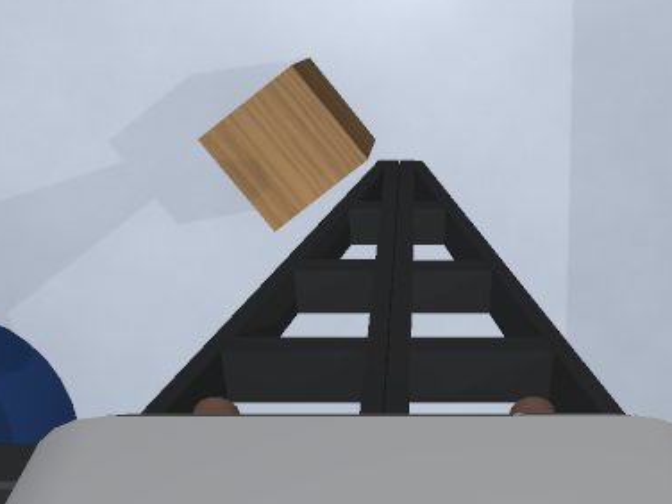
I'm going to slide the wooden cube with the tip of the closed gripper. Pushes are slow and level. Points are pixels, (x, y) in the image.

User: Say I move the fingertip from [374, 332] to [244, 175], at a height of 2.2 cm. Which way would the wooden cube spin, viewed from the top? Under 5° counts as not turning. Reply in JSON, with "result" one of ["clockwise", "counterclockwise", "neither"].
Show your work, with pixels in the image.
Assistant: In the image, it goes mostly up.
The center of mass is at [293, 139]. Projected to the push's height, it's at [289, 143].
The push's line passes left of the center of mass.
Pushing up, left of the center of mass, turns it clockwise.
Answer: {"result": "clockwise"}
